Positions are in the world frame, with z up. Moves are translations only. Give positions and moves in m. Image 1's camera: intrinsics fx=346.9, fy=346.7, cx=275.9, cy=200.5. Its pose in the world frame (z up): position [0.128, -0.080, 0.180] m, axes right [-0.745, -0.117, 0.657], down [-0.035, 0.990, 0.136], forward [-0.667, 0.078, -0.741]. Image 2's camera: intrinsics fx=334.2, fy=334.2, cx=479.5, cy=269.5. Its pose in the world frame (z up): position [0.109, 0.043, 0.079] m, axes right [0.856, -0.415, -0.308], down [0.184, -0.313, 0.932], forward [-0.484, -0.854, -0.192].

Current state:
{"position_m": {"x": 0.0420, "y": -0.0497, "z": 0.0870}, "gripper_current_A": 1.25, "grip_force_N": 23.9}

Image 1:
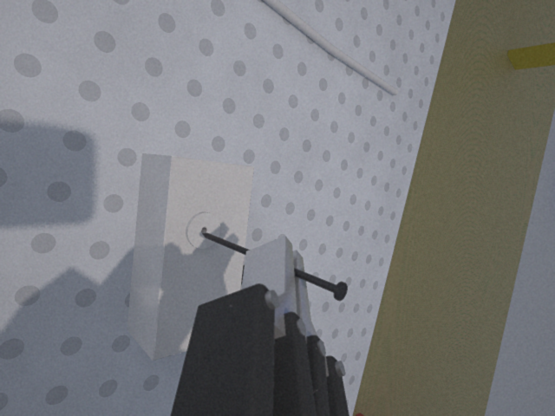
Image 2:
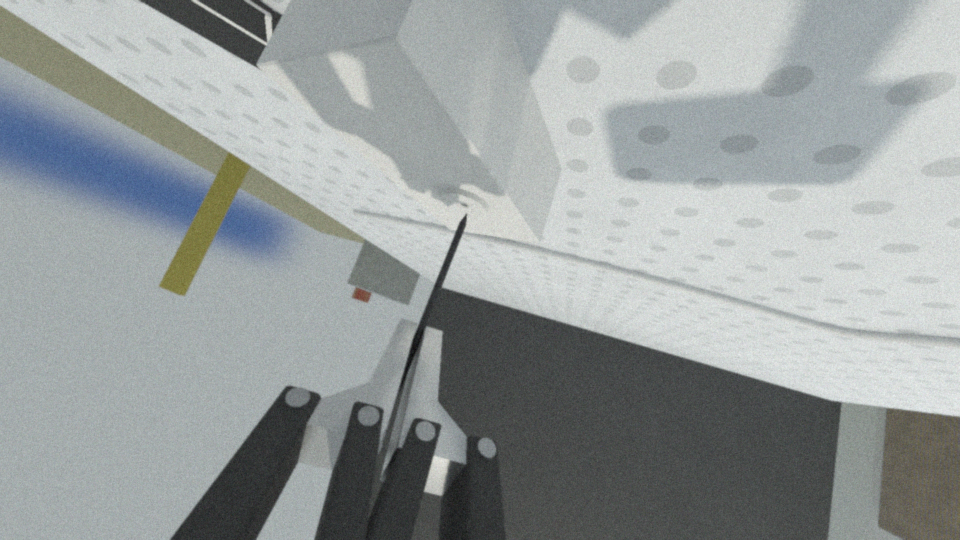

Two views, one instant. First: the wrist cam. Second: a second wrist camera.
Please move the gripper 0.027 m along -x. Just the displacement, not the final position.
{"x": -0.0270, "y": 0.0000, "z": 0.0000}

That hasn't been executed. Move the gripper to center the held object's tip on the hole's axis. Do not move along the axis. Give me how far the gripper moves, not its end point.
{"x": -0.0028, "y": -0.0007, "z": 0.0000}
